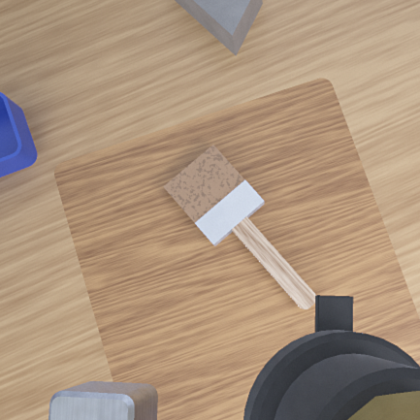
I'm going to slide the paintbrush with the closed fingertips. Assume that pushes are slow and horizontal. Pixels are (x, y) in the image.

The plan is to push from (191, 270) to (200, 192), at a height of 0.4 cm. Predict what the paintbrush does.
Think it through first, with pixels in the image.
In the image, it goes mostly up.
The center of mass is at (234, 218).
The push's line passes left of the center of mass.
Pushing up, left of the center of mass, turns it clockwise.
Answer: It slides, and turns clockwise by about 20° (seen from above).
